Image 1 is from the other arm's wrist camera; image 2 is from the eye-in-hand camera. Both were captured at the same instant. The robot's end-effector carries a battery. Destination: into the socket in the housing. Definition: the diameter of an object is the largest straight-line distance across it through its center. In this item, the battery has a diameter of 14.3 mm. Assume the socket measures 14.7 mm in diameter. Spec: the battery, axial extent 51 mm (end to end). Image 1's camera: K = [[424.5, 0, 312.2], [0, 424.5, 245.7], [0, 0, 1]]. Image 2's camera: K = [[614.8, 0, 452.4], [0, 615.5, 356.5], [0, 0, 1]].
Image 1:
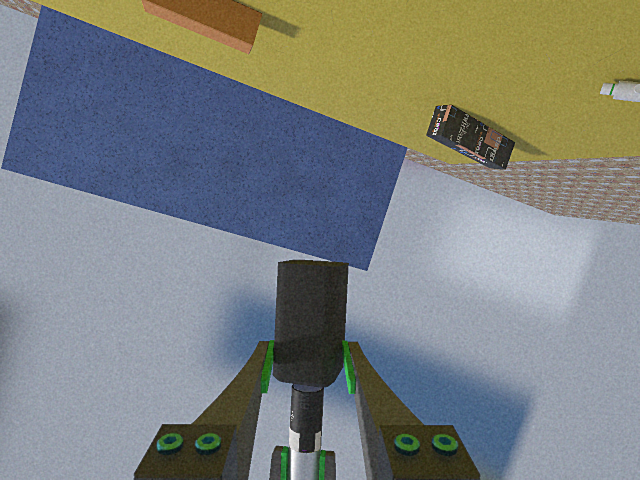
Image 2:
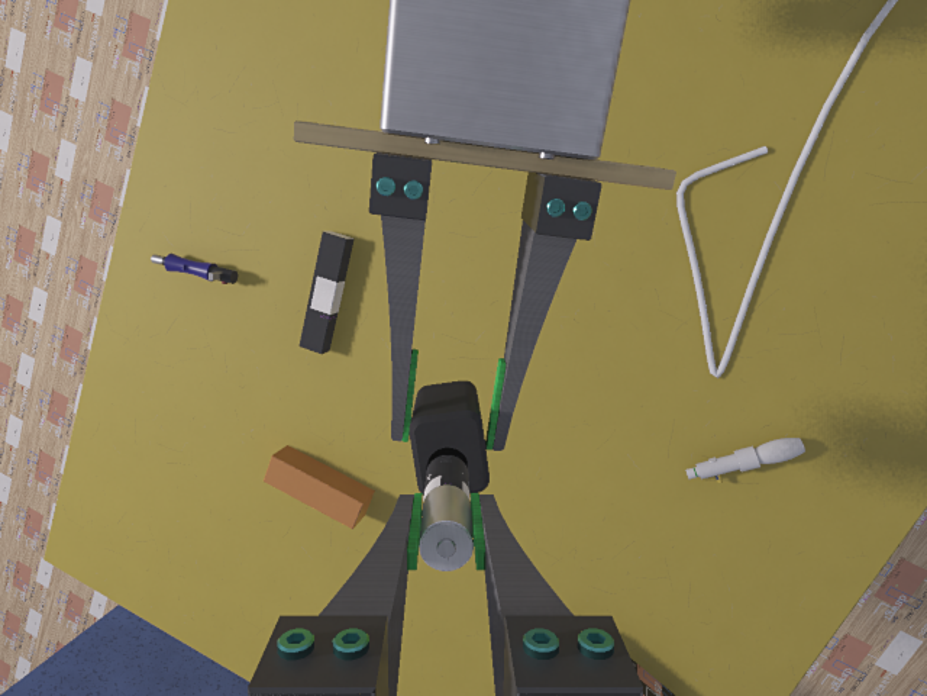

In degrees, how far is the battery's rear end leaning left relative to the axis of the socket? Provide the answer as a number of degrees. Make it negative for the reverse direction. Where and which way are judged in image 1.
0
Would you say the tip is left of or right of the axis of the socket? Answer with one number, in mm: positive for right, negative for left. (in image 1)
-0.1
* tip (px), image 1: [307, 386]
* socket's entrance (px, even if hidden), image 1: [308, 371]
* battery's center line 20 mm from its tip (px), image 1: [305, 430]
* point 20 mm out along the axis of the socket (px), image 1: [306, 416]
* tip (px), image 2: [447, 474]
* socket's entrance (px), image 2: [447, 467]
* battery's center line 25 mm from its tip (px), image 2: [446, 505]
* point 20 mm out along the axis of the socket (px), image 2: [447, 490]
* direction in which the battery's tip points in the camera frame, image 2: [0.00, -0.19, 0.98]
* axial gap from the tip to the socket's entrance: 6.5 mm
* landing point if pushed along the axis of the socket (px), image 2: [447, 467]
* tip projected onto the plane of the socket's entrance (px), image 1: [308, 371]
